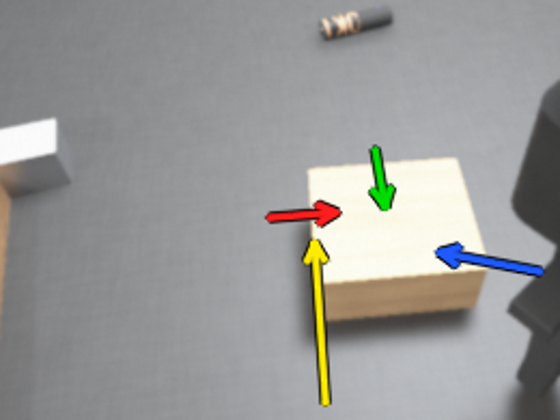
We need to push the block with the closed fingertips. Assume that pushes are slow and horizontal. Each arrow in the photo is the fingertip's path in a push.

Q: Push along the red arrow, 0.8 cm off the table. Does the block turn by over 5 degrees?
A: Yes
